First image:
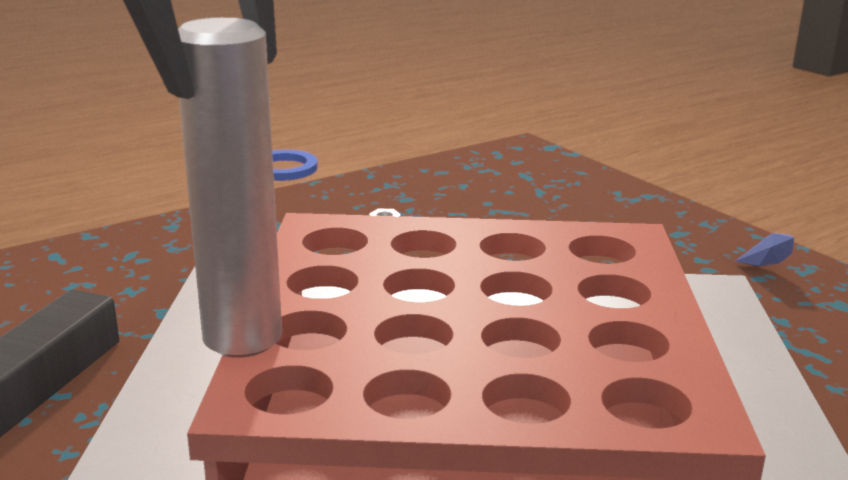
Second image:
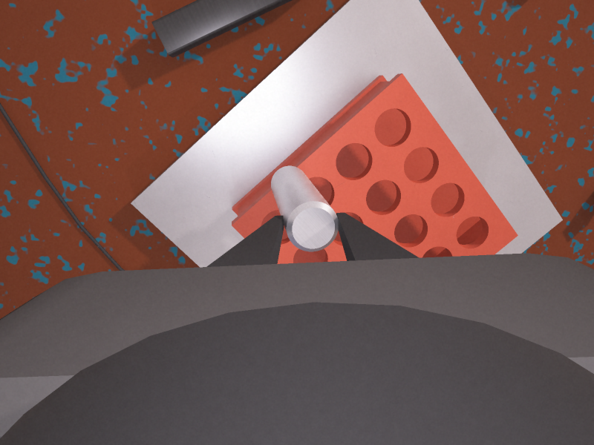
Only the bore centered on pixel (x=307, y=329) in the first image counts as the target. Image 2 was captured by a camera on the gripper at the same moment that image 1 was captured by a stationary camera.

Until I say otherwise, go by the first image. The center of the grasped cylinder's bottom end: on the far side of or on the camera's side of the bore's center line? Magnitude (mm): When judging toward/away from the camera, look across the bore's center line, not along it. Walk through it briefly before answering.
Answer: The first image: tip at [242, 340], bore at [307, 329]
The second image: tip at [288, 183], bore at [316, 195]
Let g be the gap along the axis, d the offset away from the first image's camera, and s the offset to the right in the first image
s ≈ -17.2 mm
In the first image it looks -2.0 mm out along the axis: 0.87 g + 0.5 d + 0.02 s = -2.0
In the second image it looks -8.5 mm across the axis (right is positive): 0.96 d + 0.29 s = -8.5
Solving: g = 0.2 mm, d = -3.7 mm
Final answer: 3.7 mm to the camera's side
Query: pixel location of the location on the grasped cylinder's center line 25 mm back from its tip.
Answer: [236, 255]
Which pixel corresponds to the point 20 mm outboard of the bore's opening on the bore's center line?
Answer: [304, 263]
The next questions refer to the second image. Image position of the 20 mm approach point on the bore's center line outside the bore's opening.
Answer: [322, 203]
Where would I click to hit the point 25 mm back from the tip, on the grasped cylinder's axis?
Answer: [294, 193]
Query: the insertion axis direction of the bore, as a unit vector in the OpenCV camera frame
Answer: [-0.13, -0.30, 0.95]
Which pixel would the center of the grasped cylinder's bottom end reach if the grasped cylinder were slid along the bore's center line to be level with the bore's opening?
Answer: [288, 183]
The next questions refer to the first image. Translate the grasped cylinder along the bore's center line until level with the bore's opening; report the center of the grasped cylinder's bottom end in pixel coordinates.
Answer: [243, 341]
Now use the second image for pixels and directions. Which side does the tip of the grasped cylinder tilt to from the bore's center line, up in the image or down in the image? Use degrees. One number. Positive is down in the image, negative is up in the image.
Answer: 0
